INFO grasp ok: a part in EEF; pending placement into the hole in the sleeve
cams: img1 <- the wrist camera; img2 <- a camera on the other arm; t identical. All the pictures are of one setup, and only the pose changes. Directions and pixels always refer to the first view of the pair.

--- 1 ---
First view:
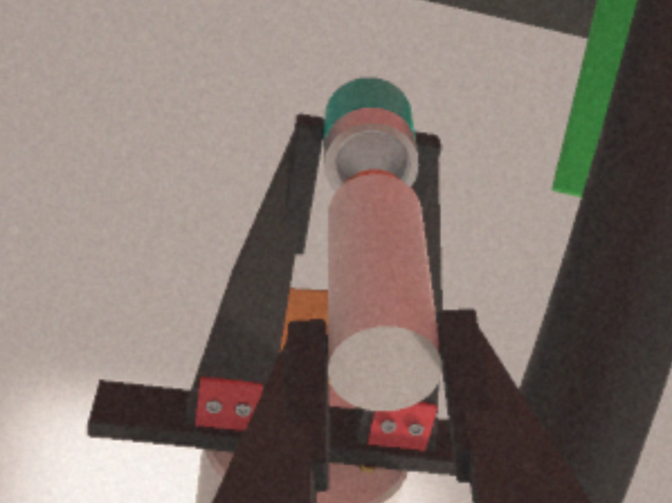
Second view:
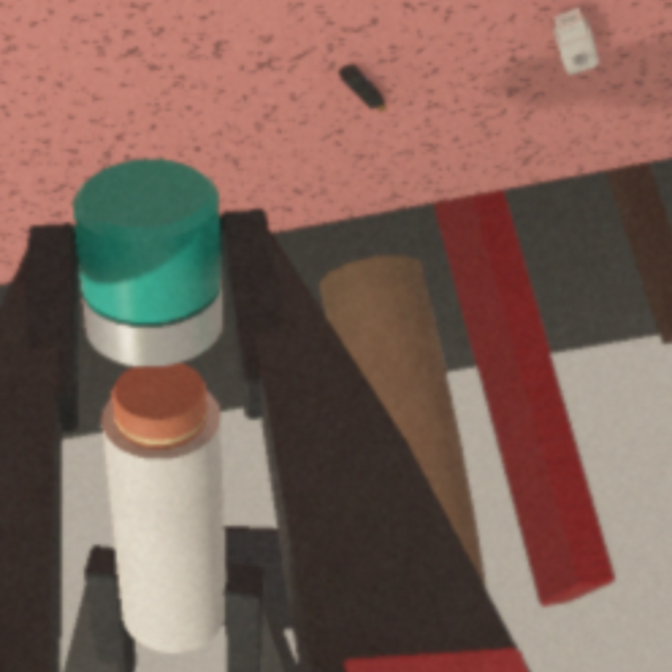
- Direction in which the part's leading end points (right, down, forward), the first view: [-0.03, -0.66, 0.75]

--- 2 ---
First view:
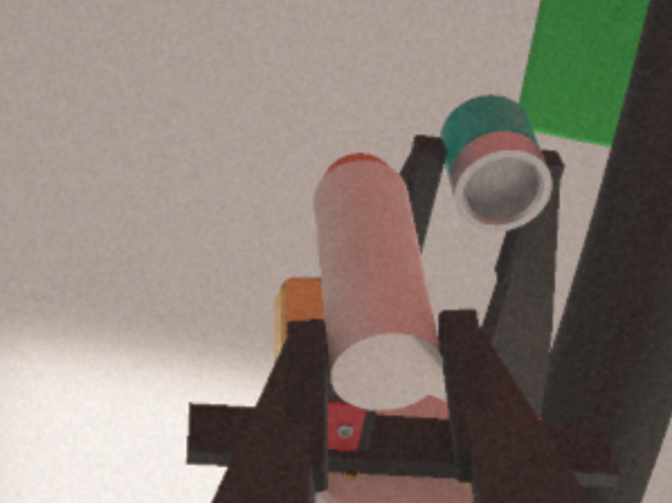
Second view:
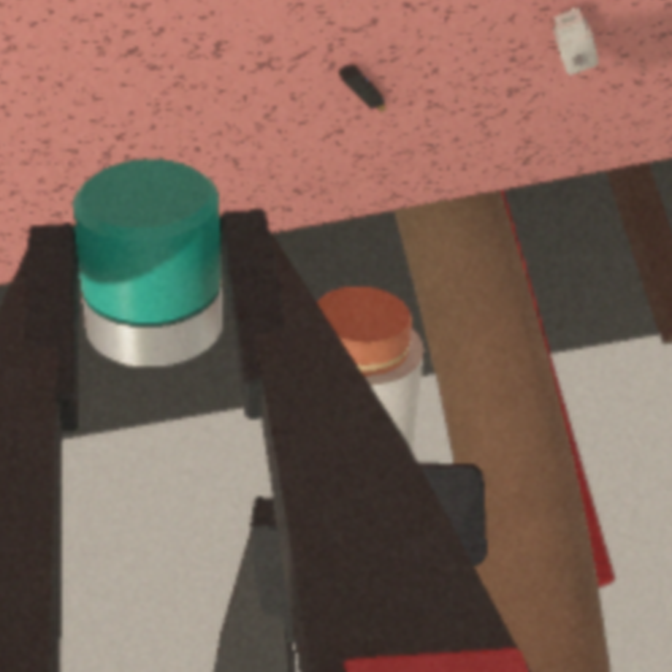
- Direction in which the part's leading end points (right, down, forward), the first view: [-0.10, -0.72, 0.68]
